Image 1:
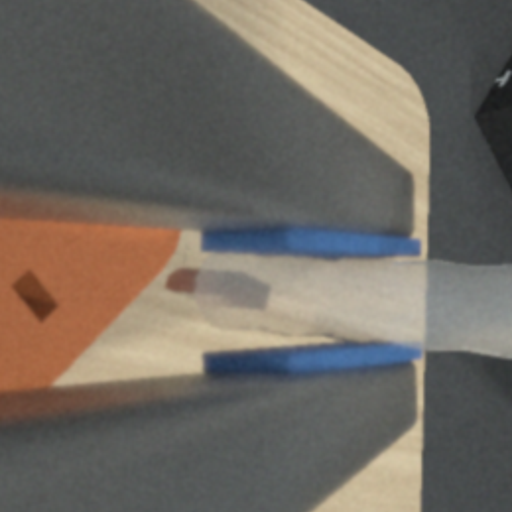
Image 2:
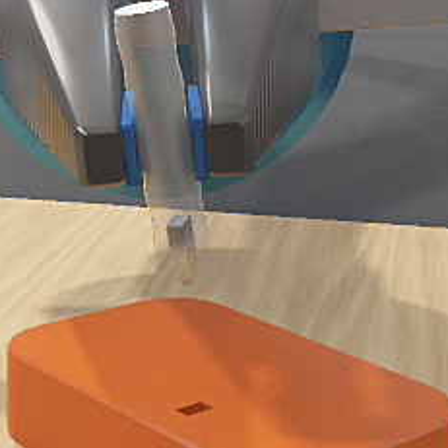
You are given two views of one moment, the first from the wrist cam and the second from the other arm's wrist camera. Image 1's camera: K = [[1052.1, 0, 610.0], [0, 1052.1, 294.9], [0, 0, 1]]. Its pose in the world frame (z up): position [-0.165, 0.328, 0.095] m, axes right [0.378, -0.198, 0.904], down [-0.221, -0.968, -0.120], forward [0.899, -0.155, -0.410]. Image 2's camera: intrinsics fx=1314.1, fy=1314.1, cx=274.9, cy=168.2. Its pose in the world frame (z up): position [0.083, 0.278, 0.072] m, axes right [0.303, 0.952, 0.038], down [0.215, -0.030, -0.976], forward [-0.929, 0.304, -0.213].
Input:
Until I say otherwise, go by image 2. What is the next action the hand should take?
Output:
Tilt the grasped part's tail end 10° right and 5° away from the camera, pivoting on its tip. Twist it 35° clockwise, as seen from its tail end. Shift the grasped part 0.13 cm right. Then guide it straight in.
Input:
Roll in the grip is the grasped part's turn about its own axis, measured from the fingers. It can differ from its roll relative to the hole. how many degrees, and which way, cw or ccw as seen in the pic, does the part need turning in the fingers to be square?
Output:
17° ccw
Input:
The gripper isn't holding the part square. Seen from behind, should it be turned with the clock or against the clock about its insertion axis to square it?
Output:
It should be turned against the clock.
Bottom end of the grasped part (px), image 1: [174, 285]
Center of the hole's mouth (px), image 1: [35, 295]
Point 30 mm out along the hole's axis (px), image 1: [258, 256]
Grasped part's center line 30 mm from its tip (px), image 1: [450, 306]
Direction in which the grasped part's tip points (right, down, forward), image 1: [-0.94, -0.07, 0.34]
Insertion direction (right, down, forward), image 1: [-0.90, 0.12, 0.41]
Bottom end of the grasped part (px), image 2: [188, 282]
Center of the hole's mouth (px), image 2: [194, 408]
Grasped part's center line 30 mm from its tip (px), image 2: [153, 77]
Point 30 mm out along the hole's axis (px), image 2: [199, 207]
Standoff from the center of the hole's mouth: 1.92 cm
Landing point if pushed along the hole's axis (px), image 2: [185, 409]
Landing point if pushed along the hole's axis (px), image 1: [38, 308]
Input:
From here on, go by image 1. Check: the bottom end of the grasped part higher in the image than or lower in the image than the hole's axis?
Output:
Lower
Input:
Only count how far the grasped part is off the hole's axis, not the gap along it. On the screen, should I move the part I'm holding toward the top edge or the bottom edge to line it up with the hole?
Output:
top
